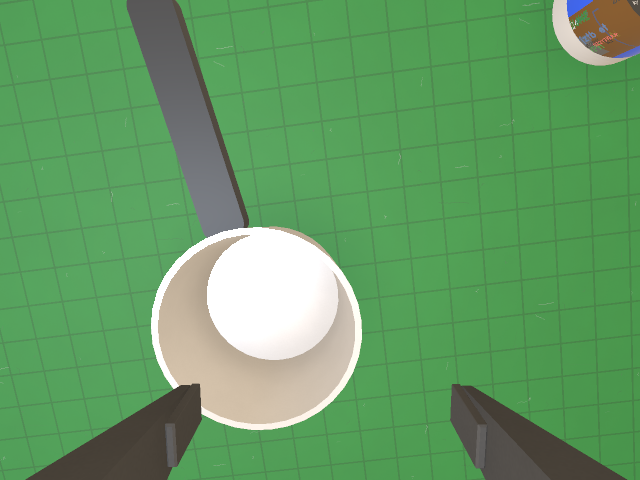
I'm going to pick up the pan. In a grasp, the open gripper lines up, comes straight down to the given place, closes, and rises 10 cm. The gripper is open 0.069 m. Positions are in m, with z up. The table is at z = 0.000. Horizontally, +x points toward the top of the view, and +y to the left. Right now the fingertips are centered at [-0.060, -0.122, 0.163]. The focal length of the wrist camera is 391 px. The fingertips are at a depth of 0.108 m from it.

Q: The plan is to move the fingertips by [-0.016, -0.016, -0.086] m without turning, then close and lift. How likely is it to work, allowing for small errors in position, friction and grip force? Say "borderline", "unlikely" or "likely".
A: unlikely

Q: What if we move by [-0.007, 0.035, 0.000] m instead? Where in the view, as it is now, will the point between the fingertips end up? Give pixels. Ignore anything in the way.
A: [199, 422]

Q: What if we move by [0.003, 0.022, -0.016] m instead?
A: [255, 364]
